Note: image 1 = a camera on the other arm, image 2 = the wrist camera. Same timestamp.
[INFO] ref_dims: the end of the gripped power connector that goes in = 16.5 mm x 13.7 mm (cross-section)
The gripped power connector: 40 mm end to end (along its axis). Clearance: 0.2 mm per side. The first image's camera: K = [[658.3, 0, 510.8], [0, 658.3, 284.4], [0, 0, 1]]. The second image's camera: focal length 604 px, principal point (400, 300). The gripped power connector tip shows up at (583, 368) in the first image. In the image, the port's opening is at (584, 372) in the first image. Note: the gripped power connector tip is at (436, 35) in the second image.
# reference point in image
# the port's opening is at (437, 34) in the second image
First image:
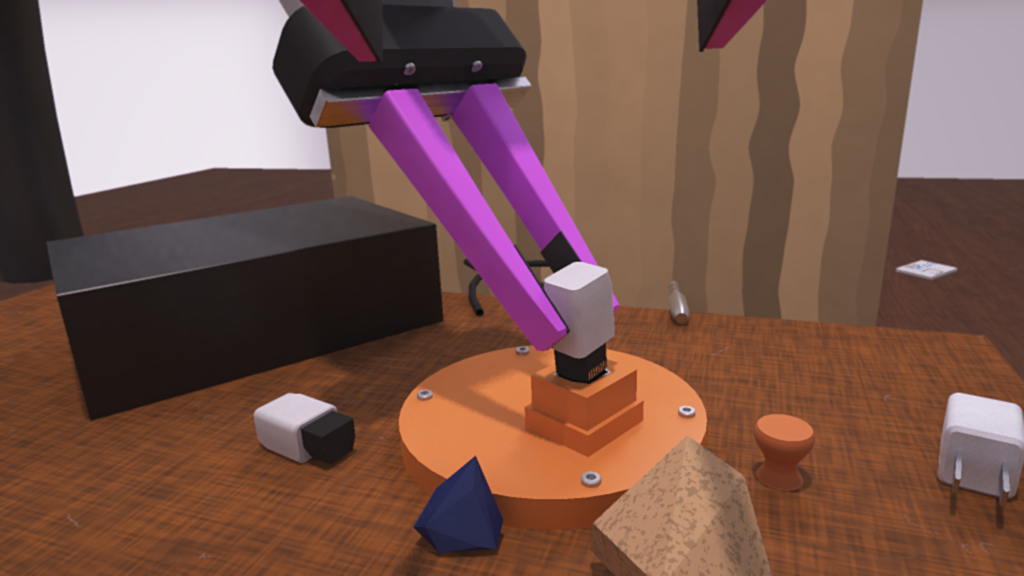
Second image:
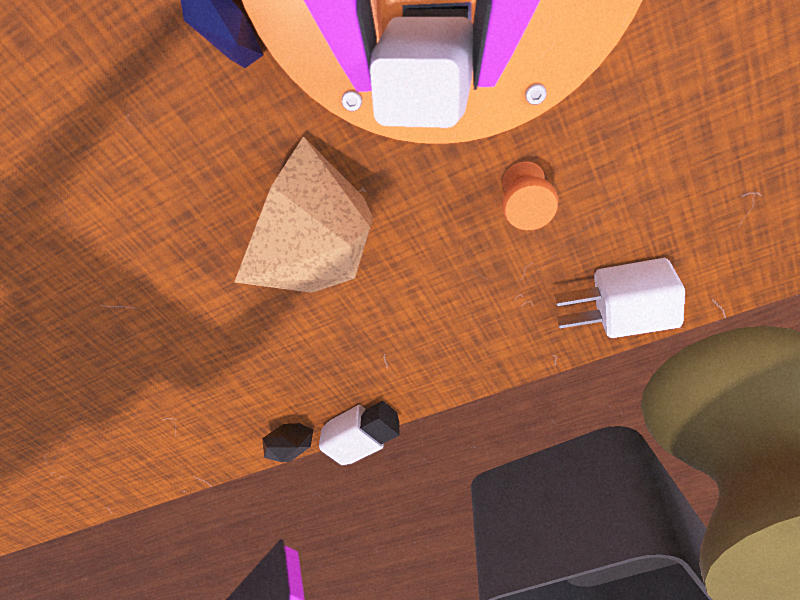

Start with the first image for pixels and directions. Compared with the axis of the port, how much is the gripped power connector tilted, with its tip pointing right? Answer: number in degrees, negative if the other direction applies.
4
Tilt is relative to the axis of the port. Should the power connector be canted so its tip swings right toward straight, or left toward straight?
Left
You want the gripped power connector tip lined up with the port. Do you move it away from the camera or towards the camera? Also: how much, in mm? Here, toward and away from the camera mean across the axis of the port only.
0.0 mm
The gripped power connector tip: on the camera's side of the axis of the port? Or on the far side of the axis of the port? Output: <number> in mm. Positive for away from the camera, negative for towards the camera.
0.0
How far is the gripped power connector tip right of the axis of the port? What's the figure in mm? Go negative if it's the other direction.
-0.1
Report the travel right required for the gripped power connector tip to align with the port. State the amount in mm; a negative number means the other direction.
0.1
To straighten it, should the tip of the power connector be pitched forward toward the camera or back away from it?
The tip should be pitched forward toward the camera.
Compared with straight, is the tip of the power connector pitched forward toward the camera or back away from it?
The tip is pitched back away from the camera.
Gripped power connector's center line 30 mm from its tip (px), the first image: (578, 299)
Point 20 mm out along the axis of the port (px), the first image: (583, 323)
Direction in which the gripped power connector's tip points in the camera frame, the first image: [0.12, 0.89, 0.43]
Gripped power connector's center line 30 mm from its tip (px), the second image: (421, 77)
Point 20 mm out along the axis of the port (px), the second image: (438, 57)
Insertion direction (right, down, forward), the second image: [0.03, -0.63, 0.78]
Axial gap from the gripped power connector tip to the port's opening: 1.4 mm
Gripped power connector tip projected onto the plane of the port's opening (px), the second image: (436, 34)
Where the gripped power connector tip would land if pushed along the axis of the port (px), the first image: (583, 372)
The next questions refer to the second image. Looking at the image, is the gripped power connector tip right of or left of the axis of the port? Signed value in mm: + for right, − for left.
-0.1
